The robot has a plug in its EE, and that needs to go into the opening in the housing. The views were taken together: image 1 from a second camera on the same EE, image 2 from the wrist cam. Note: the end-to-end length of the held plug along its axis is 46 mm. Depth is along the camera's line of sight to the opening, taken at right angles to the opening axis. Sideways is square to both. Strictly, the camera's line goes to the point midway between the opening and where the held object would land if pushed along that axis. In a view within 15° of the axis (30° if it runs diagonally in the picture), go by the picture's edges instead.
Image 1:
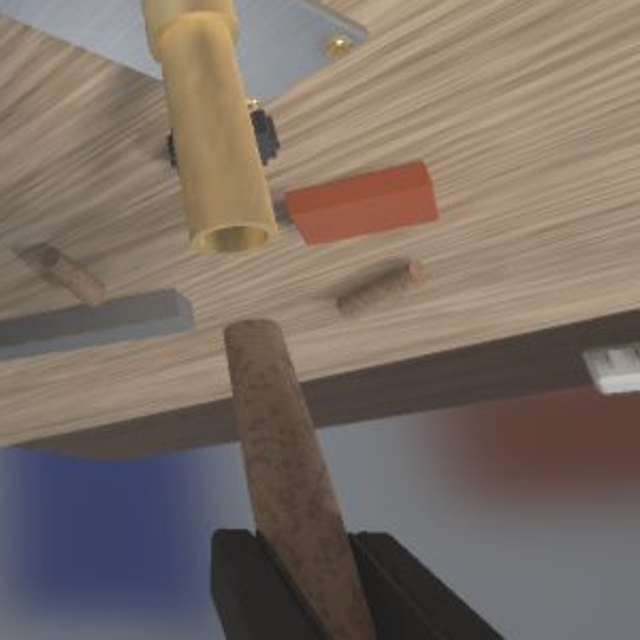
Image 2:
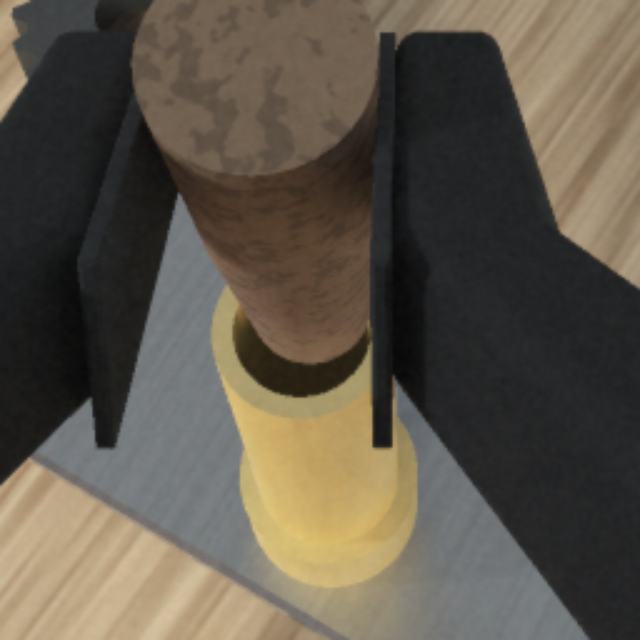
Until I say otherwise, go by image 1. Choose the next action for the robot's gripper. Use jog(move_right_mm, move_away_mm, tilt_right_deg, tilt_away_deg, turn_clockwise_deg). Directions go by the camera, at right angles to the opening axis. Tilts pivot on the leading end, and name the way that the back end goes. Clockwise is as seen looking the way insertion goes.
jog(0.2, 4.5, -2, 5, 0)
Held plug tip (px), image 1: [251, 329]
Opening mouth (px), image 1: [234, 239]
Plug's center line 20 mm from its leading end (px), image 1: [283, 462]
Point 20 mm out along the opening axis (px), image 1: [256, 351]
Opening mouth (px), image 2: [302, 329]
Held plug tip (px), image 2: [311, 303]
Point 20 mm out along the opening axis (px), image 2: [285, 238]
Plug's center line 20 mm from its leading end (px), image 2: [292, 220]
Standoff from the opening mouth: 18 mm
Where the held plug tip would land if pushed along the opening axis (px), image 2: [323, 377]
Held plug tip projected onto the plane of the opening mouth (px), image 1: [230, 229]
